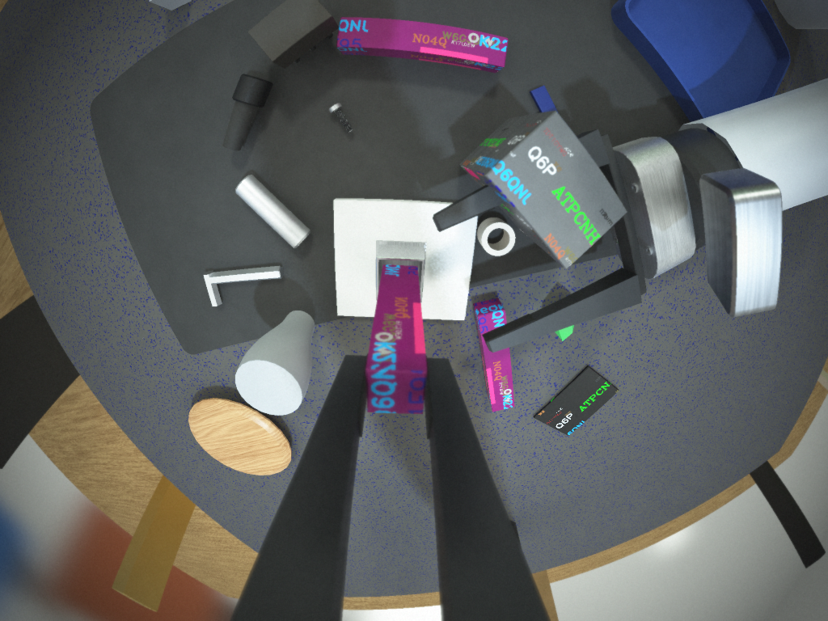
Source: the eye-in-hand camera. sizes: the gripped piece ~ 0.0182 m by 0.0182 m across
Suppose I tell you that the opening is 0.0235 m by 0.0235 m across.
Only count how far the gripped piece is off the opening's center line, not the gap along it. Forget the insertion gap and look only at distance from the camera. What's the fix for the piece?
Move it away from the camera.
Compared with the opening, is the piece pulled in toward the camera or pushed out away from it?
Pulled in
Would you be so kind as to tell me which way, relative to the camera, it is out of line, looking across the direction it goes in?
Toward the camera
